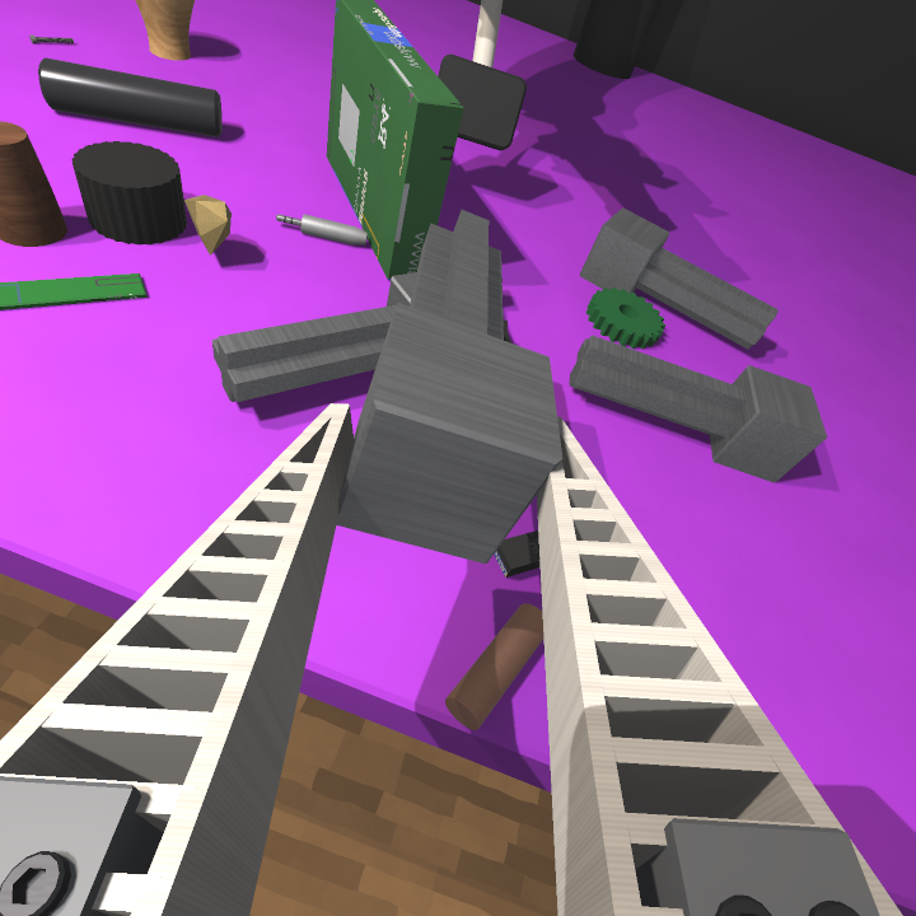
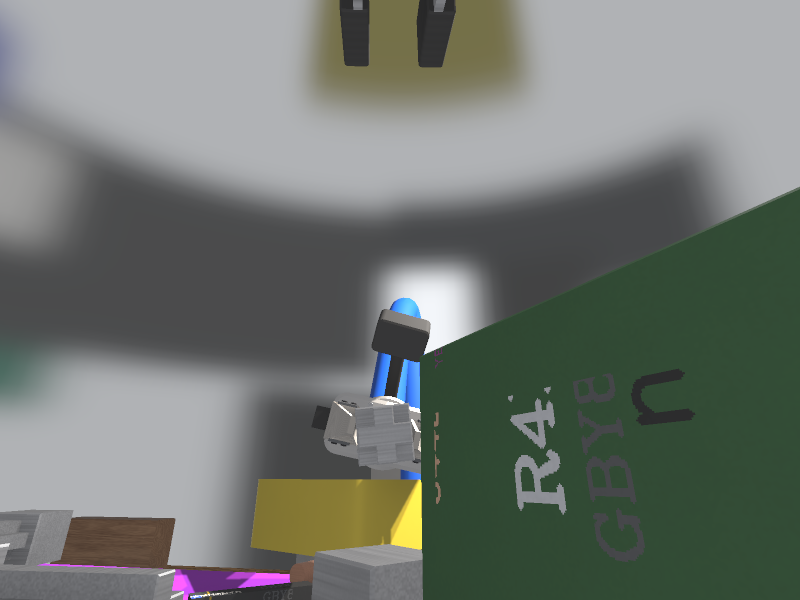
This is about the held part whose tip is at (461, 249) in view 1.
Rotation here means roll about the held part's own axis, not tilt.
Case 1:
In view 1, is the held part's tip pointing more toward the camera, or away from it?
Away

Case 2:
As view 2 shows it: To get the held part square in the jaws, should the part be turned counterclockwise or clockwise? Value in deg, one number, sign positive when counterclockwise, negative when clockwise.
-18.4
